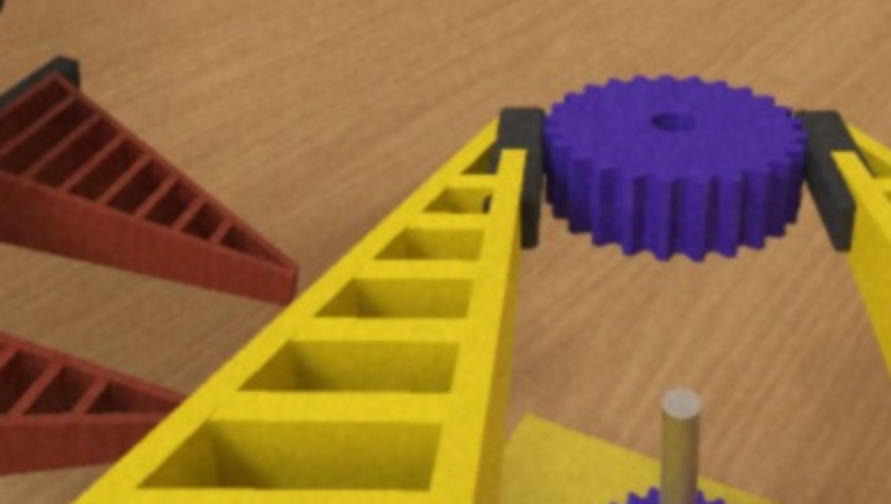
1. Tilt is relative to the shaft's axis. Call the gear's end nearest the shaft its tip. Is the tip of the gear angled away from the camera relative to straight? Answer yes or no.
no
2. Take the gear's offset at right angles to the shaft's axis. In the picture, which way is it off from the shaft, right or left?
left
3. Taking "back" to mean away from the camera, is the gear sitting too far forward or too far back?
too far back
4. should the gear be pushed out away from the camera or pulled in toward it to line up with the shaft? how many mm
pulled in toward the camera, 3 mm
